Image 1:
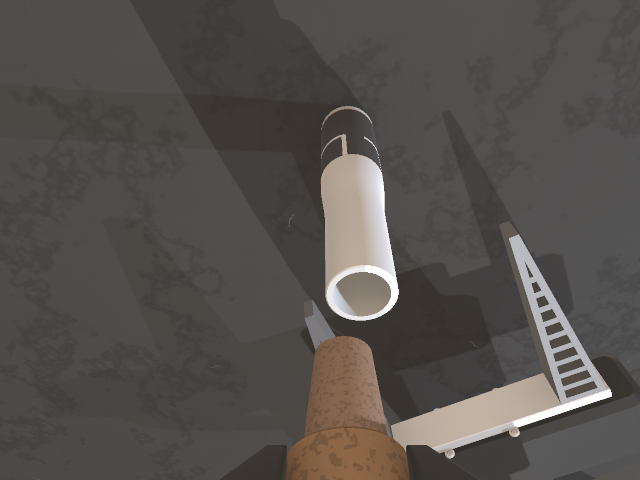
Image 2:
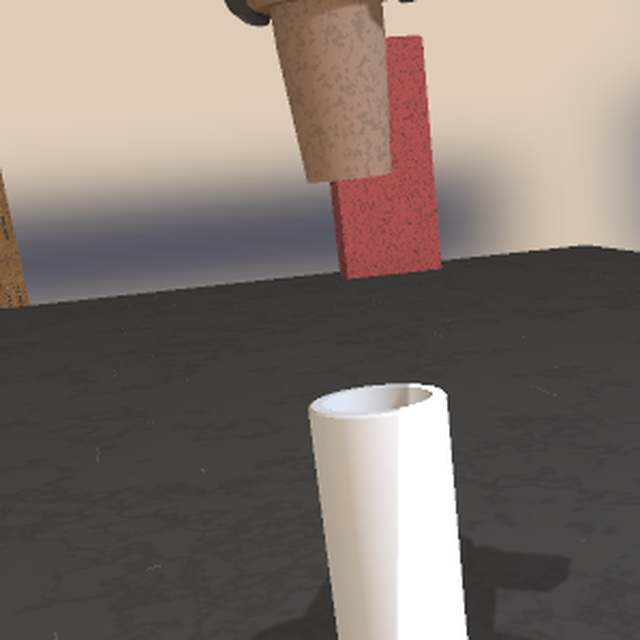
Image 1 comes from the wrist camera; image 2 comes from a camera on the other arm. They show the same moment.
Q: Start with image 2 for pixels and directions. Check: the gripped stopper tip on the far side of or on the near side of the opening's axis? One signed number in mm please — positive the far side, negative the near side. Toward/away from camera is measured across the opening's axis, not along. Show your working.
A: Image 2: leading end at (349,177), opening at (377,398)
Image 1: leading end at (343,355), opening at (361,294)
Let g be the gap along the axis, d the offset away from image 2's camera, and s the offset to the right in image 2
s ≈ -0.7 mm
In image 2 it looks 35.9 mm out along the axis: 0.98 g + 0.21 d = 35.9
In image 1 it looks 13.9 mm out along the axis: 0.66 g - 0.69 d - 0.29 s = 13.9
Solving: g = 33.9 mm, d = 12.6 mm
Final answer: +12.6
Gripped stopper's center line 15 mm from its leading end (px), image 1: (345,410)
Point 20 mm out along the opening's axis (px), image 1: (366,343)
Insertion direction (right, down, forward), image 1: [0.00, -0.57, 0.82]
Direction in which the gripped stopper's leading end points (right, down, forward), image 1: [0.00, -0.61, 0.79]
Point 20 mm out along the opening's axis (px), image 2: (363,272)
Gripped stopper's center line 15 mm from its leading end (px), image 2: (335,77)
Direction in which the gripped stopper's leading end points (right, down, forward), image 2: [0.10, 0.93, 0.36]
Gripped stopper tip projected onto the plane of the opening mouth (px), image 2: (371,383)
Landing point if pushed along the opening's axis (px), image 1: (339,266)

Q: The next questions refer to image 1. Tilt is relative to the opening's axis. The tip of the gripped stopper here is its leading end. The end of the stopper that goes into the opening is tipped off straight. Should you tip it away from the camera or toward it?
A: away

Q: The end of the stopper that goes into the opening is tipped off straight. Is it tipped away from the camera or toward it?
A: toward
